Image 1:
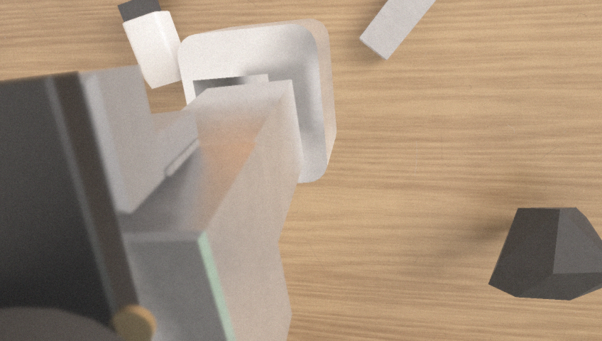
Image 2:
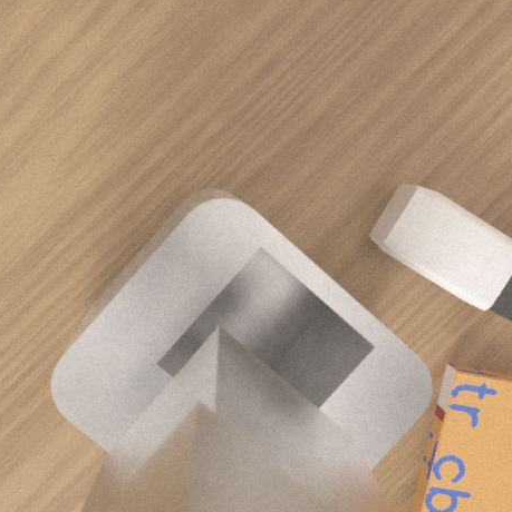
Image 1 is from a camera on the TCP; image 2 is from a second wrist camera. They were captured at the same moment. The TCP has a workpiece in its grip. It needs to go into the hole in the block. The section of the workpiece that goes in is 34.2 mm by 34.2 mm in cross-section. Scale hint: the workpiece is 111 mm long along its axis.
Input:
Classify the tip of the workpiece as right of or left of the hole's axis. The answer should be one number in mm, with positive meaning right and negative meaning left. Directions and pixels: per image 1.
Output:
15.5

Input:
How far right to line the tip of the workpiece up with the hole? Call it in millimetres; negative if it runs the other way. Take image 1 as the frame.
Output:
-15.5

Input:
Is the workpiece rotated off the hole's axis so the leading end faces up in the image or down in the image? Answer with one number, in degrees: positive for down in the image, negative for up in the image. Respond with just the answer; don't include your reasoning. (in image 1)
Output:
-5

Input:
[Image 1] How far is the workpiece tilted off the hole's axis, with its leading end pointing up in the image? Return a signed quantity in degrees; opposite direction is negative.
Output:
5

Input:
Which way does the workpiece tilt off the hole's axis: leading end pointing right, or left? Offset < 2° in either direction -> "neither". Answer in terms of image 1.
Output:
neither

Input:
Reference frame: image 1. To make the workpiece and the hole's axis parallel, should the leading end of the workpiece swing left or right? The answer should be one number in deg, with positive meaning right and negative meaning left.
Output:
1

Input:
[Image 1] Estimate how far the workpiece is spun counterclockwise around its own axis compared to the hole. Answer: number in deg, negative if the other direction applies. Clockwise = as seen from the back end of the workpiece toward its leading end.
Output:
1

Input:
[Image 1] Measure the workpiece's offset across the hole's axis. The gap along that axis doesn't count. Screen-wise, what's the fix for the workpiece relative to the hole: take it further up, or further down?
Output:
Take it further down on the screen.
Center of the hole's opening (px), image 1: (235, 115)
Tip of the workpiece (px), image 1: (256, 125)
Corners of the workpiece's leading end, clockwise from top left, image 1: (207, 88), (291, 79), (304, 160), (225, 166)
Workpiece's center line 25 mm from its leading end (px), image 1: (240, 150)
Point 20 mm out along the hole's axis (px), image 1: (221, 128)
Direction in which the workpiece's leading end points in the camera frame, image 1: [0.15, -0.45, 0.88]
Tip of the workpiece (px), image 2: (229, 447)
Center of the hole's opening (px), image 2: (266, 355)
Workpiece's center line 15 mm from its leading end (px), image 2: (229, 480)
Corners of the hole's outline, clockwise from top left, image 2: (261, 246), (375, 347), (272, 459), (156, 363)
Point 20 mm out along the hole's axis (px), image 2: (280, 385)
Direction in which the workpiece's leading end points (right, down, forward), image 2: [0.00, -0.07, 1.00]
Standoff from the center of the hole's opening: 21.1 mm
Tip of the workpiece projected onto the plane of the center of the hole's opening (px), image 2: (222, 407)
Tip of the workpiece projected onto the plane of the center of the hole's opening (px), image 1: (268, 112)

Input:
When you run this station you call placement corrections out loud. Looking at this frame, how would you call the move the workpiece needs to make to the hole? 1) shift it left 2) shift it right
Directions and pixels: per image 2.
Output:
2

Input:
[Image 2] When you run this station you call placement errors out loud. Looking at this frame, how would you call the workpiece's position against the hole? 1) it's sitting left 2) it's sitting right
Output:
1
